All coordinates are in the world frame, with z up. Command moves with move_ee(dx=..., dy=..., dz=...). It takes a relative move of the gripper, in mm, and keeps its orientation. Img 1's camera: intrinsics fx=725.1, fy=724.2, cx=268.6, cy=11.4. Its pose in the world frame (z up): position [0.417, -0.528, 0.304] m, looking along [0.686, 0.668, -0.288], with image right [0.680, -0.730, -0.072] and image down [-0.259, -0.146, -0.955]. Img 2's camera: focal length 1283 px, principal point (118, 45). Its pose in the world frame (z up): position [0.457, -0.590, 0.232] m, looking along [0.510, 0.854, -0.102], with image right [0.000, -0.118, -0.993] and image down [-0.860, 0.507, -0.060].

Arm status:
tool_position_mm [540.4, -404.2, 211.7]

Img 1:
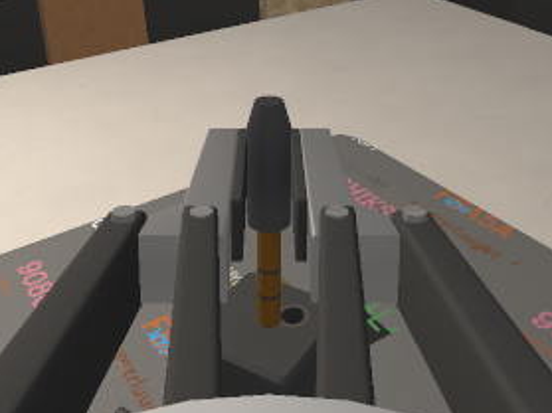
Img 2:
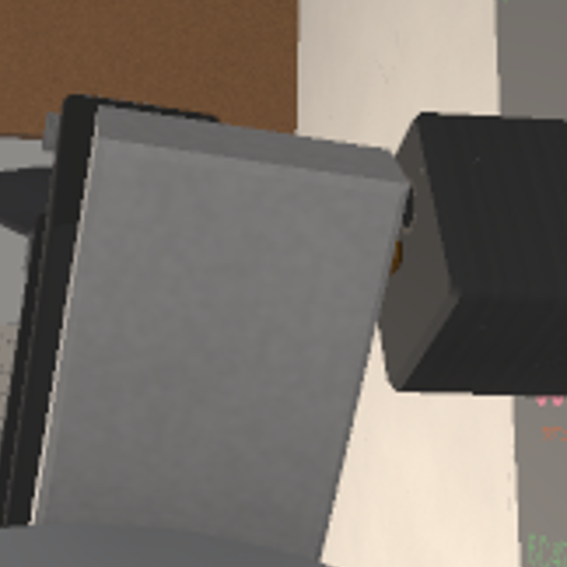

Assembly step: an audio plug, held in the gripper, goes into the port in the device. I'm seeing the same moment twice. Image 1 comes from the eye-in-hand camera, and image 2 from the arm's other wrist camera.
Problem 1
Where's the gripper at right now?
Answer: [540.4, -404.2, 211.7]
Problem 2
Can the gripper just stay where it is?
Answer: move_ee(dx=0.0, dy=0.0, dz=0.0)
